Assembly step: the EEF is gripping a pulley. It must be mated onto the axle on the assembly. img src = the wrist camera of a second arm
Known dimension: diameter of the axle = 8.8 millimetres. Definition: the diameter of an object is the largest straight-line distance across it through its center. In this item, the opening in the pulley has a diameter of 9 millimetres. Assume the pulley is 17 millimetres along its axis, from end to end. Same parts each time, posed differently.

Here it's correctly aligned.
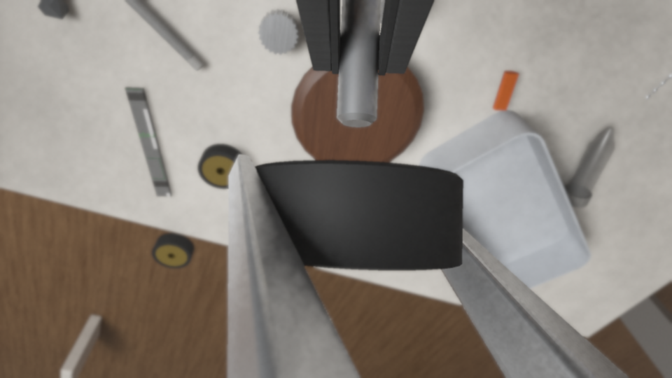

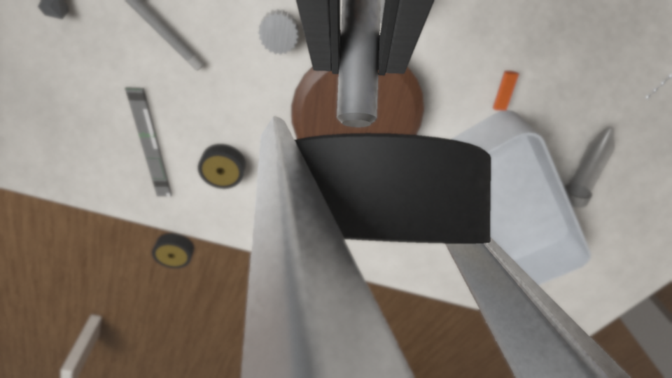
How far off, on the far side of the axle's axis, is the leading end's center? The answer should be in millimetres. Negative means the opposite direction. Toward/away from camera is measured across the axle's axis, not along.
-0.1
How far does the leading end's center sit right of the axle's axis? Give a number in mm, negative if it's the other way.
5.1
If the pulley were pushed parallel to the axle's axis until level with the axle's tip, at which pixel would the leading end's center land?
(380, 124)
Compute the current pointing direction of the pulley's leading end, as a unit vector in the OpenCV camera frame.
[0.04, -1.00, 0.08]
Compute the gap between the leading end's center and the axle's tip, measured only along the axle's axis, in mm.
7.0

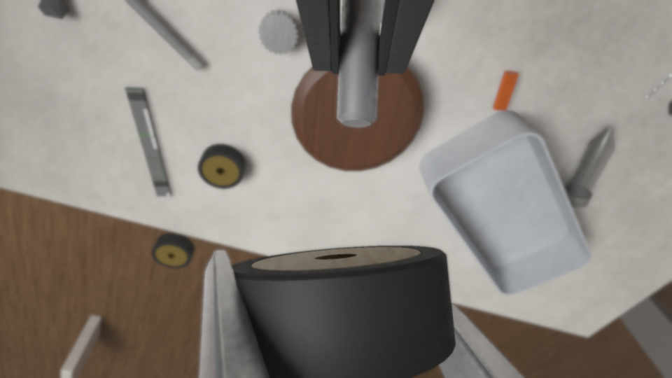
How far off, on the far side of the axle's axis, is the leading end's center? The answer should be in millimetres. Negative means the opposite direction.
-1.4
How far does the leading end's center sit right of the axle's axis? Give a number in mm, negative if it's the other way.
-3.2
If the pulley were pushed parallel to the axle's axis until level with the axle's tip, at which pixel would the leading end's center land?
(341, 121)
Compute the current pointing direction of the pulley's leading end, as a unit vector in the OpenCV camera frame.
[-0.08, -0.99, 0.07]
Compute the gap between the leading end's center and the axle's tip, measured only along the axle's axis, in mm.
28.8
